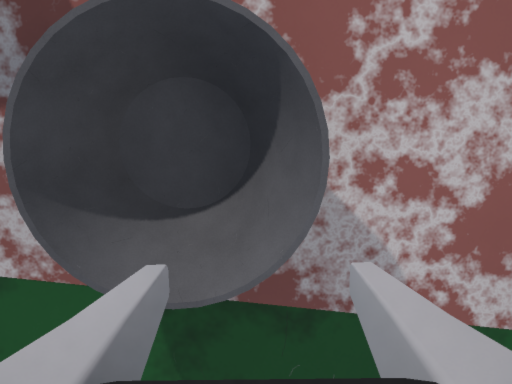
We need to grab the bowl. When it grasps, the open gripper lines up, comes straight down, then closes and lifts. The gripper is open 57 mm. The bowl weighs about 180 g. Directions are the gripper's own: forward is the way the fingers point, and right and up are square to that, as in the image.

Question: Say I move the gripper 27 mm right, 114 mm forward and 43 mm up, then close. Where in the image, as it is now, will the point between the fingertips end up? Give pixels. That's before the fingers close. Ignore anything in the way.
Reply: (306, 119)

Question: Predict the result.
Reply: It swings in the fingers, since they grip too far from its center of mass.
